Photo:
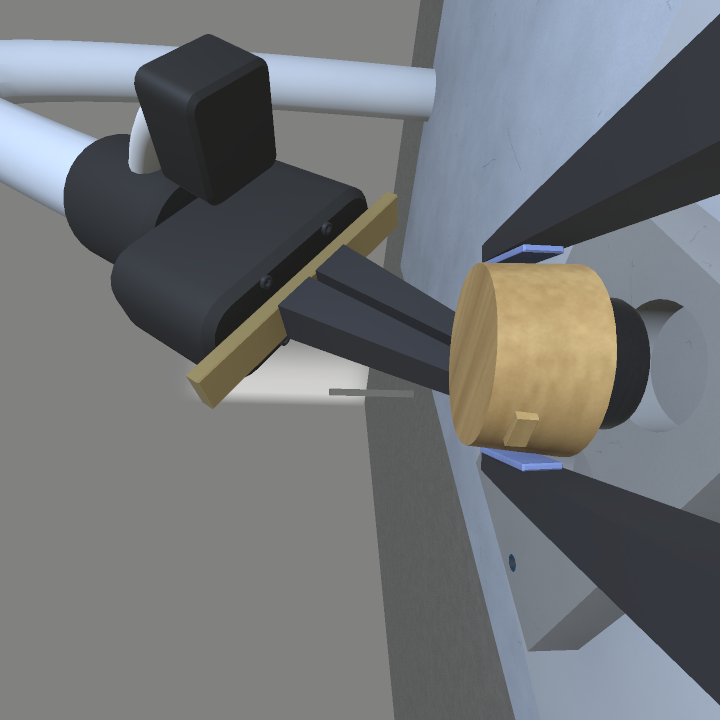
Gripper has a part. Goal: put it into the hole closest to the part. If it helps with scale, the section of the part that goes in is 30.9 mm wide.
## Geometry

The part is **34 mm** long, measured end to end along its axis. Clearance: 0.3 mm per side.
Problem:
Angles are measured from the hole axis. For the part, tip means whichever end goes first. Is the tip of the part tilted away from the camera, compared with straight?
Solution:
No
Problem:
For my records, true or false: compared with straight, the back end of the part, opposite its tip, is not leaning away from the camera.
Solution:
False
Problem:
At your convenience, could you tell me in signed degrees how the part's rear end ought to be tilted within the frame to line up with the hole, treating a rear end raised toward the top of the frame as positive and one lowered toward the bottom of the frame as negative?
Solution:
-2°
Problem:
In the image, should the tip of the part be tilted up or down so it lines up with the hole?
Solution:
up
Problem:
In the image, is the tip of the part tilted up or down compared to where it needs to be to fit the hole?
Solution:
down
